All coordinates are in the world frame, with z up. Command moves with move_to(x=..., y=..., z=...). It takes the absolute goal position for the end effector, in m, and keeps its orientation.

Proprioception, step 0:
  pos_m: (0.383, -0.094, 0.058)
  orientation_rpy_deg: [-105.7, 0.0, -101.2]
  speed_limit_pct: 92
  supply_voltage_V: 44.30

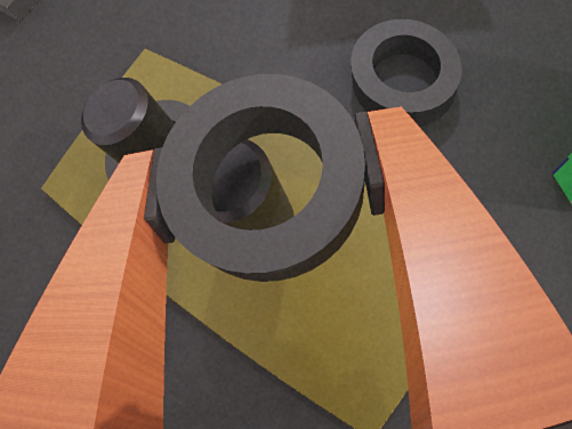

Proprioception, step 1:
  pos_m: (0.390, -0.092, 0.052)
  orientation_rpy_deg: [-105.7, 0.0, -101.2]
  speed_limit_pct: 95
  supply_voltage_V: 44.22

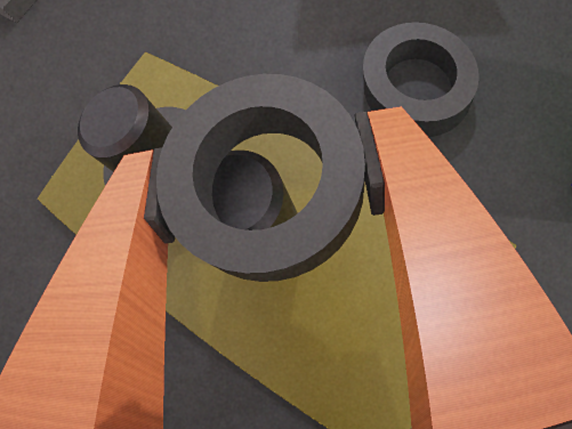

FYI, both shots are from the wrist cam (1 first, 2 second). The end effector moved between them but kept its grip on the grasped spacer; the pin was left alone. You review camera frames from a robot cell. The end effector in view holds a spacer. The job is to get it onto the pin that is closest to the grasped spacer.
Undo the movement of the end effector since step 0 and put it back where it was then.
move_to(x=0.383, y=-0.094, z=0.058)
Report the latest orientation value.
[-105.7, 0.0, -101.2]
